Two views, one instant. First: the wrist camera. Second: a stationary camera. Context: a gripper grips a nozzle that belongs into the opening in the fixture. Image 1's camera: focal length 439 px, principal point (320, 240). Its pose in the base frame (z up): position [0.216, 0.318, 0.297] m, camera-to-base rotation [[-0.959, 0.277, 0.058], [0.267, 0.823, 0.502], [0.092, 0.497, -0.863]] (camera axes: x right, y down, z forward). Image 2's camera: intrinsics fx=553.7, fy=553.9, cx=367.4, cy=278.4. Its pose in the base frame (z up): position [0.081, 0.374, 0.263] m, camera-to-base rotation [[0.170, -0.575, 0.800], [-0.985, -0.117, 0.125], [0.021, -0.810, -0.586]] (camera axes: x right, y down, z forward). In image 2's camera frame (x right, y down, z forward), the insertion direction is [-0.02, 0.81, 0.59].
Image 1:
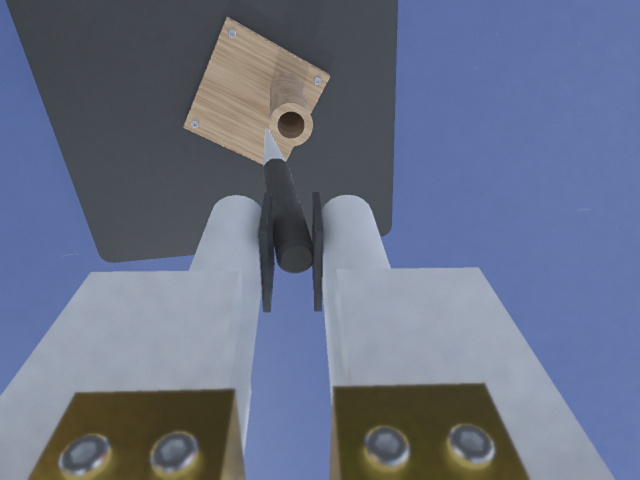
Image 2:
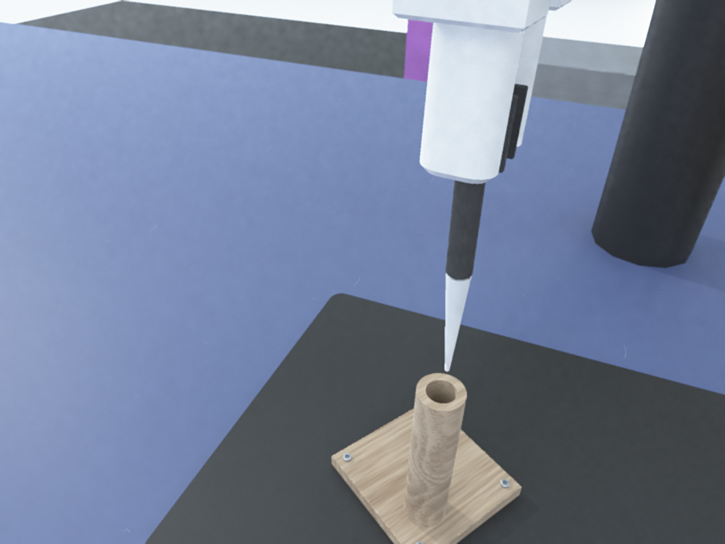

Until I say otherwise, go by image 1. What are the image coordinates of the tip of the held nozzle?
(266, 130)

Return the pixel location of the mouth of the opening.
(291, 125)

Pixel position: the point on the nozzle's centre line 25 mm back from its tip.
(271, 148)

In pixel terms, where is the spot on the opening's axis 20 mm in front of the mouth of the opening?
(292, 139)

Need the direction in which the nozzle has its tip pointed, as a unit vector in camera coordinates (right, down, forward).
[-0.17, -0.49, 0.85]

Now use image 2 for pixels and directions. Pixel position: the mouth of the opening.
(441, 391)

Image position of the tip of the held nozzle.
(447, 369)

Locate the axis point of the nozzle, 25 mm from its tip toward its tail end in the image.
(452, 322)

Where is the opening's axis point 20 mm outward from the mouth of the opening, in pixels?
(447, 351)

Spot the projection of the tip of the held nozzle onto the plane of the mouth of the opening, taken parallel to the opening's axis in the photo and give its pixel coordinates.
(446, 372)

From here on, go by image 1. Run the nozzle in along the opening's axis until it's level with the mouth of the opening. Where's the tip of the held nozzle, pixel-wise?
(266, 129)

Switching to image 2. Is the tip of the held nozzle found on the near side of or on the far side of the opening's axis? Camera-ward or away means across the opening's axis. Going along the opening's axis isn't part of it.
Far side

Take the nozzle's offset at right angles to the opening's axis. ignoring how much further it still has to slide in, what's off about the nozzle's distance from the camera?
it's too far

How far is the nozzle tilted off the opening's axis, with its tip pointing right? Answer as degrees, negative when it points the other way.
+1

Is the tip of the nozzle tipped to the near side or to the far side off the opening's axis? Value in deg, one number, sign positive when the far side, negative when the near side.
+4

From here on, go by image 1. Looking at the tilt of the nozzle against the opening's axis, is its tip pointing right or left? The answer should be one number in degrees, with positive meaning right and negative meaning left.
-4

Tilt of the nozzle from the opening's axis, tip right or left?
Left
